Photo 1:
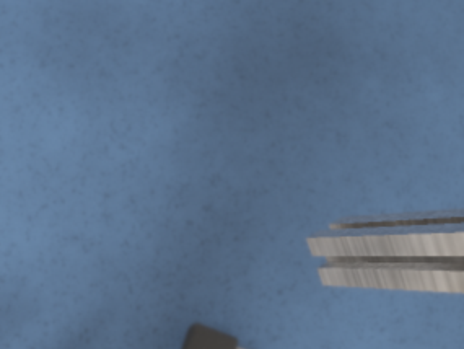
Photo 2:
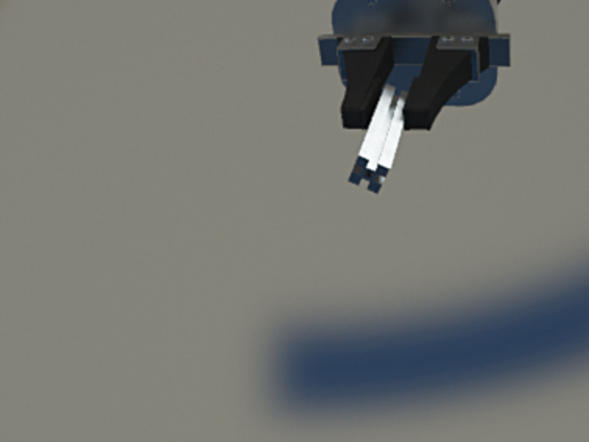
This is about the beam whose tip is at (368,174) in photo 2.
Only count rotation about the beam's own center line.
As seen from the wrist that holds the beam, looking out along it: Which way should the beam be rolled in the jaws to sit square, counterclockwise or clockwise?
clockwise
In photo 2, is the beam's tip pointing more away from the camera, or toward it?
toward
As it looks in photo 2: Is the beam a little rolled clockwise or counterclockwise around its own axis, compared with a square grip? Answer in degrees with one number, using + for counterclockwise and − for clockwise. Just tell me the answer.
-26
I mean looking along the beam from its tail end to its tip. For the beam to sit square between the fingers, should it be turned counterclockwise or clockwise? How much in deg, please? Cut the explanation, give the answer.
clockwise, 26 degrees
